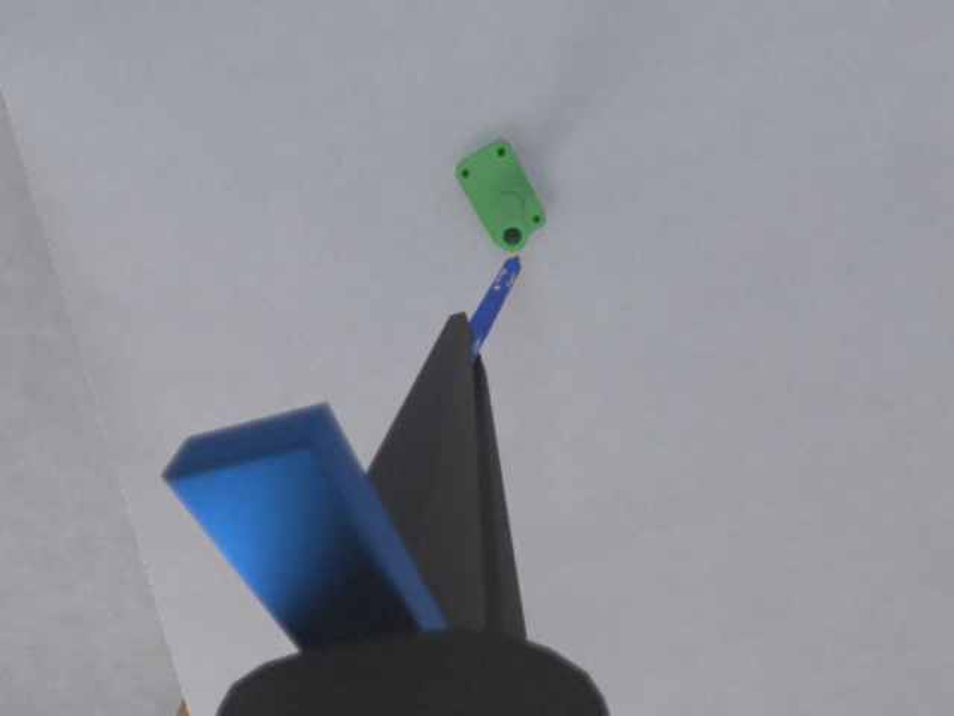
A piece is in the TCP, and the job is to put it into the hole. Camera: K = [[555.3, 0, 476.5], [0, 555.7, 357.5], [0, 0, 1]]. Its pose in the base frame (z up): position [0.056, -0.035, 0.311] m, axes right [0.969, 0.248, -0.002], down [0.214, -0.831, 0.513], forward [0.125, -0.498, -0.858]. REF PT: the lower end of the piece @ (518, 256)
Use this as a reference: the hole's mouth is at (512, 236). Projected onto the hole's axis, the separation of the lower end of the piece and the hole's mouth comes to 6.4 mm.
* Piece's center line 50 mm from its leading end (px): (494, 298)
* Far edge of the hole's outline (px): (514, 245)
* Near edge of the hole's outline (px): (511, 227)
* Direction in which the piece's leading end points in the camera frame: [0.24, -0.47, 0.85]
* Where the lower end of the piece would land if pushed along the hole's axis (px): (517, 251)
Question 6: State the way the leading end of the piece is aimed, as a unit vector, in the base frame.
[0.24, 0.03, -0.97]
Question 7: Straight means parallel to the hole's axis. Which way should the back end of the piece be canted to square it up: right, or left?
It should be canted right.
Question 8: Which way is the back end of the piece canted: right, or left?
It's canted left.
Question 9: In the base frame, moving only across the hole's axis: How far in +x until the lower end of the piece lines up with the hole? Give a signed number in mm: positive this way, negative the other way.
-4.1
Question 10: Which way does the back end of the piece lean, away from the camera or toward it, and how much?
Toward the camera, 4.3 degrees.
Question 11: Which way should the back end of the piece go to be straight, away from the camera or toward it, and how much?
Away from the camera, 4.3 degrees.
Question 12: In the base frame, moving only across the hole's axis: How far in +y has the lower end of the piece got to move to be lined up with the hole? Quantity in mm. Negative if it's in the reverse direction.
+6.1
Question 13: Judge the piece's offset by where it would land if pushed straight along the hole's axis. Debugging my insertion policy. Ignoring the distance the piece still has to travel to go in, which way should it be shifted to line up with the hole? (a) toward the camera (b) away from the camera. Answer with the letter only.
a
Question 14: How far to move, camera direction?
7.3 mm toward the camera.
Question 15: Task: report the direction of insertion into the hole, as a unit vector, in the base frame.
[0.00, 0.00, -1.00]
